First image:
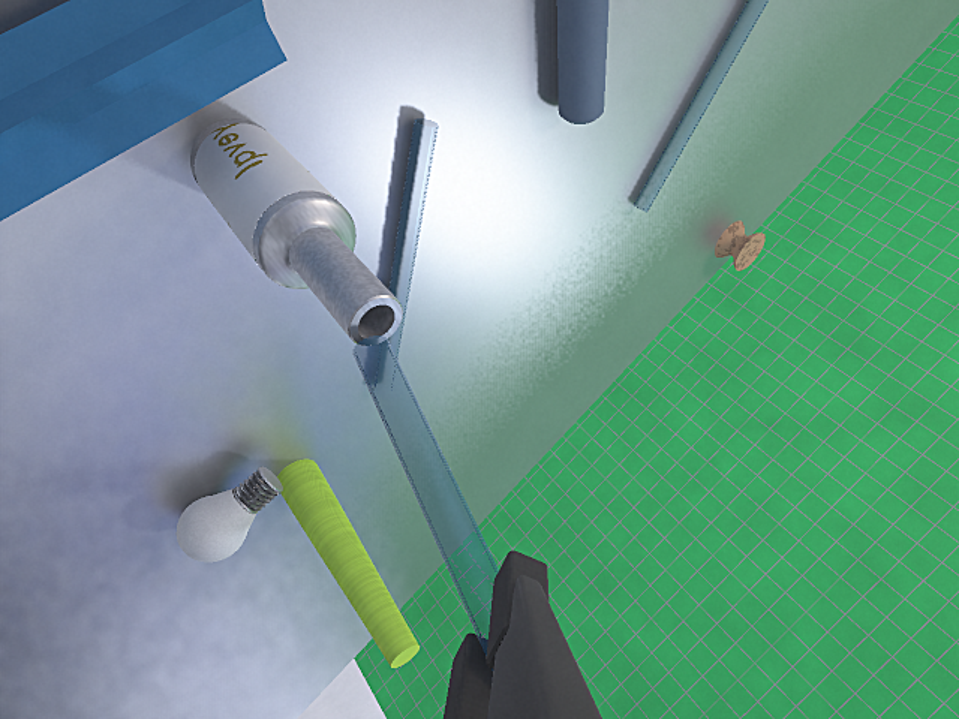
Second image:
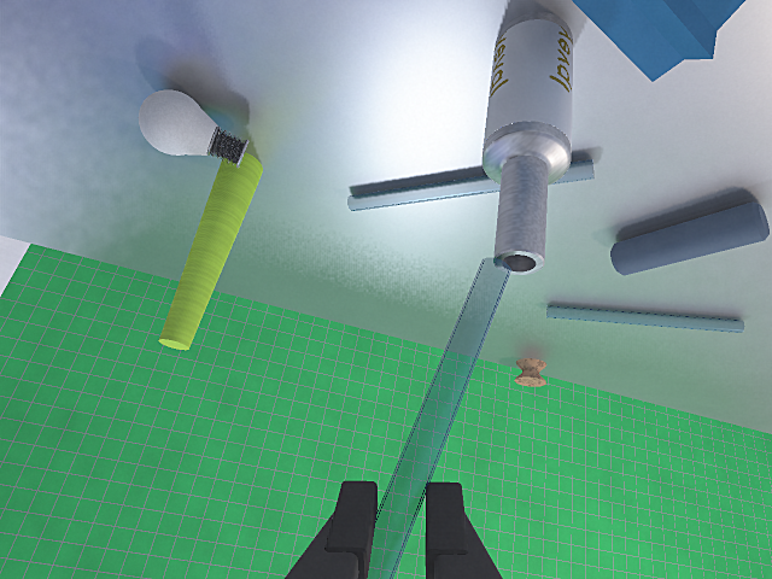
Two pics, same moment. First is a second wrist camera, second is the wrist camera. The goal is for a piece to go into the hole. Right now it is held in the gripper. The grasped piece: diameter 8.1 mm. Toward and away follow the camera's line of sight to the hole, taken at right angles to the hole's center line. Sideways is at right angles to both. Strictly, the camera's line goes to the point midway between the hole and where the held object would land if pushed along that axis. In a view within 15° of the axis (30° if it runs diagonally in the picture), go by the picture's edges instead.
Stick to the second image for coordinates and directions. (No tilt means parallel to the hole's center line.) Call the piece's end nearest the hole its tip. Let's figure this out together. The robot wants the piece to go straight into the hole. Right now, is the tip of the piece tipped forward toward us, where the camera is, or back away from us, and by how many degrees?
Back away from us, 2 degrees.
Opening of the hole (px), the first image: (376, 322)
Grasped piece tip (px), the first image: (370, 347)
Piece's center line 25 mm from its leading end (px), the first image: (414, 442)
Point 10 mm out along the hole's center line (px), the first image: (400, 348)
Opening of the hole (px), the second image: (518, 263)
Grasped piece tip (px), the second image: (496, 266)
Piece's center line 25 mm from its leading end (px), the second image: (463, 349)
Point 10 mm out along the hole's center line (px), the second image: (516, 297)
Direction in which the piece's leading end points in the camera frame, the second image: [0.40, -0.83, 0.40]
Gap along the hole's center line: 1.4 mm
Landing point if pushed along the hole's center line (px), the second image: (496, 262)
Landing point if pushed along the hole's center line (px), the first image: (367, 344)
